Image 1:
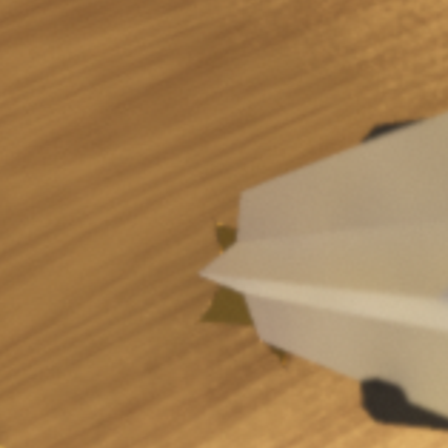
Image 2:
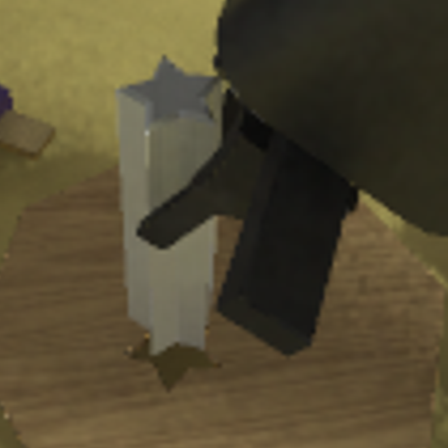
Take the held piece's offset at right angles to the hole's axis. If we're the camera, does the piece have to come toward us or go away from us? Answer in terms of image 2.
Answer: toward us
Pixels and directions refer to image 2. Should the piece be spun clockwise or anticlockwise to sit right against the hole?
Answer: anticlockwise
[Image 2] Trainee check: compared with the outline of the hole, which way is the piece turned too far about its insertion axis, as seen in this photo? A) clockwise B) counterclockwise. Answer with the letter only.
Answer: A
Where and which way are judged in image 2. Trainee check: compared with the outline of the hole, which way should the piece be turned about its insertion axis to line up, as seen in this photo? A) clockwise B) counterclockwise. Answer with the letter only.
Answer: B
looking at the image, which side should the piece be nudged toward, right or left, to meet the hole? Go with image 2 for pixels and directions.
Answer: right
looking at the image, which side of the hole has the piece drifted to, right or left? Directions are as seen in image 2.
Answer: left
